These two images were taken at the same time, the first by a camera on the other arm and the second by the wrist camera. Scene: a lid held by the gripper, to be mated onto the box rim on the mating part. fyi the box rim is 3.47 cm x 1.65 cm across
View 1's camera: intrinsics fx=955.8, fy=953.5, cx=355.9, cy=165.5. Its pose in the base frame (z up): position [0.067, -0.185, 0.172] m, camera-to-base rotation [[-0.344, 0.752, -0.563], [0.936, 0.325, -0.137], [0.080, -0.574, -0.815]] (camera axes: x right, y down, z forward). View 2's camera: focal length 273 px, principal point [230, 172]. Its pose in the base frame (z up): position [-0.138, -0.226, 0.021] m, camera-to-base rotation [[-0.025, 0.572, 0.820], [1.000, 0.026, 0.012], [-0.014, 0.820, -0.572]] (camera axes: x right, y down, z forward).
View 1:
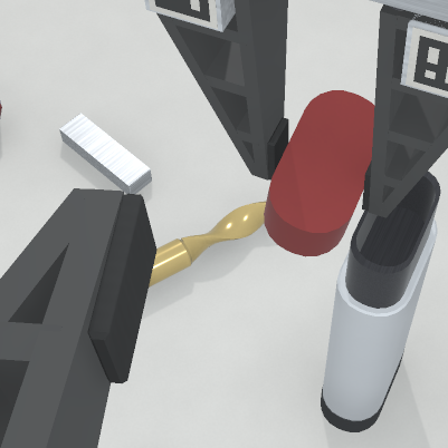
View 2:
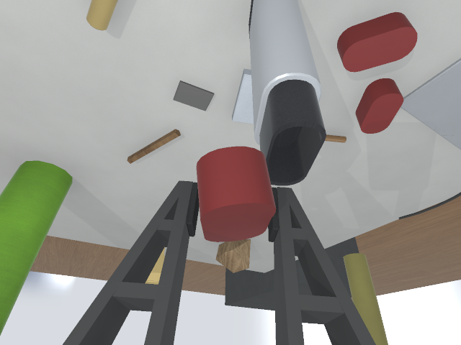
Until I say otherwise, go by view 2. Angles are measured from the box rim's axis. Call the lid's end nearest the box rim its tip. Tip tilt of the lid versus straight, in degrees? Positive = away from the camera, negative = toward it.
-9°

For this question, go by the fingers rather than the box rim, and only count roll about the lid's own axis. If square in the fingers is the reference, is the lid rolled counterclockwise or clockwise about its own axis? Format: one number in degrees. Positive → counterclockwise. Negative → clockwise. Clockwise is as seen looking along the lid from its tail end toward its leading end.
-1

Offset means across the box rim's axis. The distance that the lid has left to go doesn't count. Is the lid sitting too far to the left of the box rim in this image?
Yes

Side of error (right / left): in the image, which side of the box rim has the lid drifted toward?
Left

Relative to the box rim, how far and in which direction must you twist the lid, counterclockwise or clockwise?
Twist it 2° clockwise.

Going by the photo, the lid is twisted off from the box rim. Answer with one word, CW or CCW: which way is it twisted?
CCW

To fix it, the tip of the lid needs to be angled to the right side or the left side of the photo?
It needs to be angled to the right side.

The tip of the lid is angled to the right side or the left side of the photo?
It is angled to the left side.
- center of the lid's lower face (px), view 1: [320, 186]
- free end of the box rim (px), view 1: [396, 216]
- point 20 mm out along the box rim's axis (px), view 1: [406, 172]
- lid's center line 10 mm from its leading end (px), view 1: [325, 170]
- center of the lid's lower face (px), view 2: [229, 177]
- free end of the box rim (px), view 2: [290, 158]
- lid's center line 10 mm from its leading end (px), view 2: [233, 205]
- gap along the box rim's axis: 6 mm
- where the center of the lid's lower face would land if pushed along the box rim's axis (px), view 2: [230, 162]
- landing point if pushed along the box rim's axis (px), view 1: [318, 200]
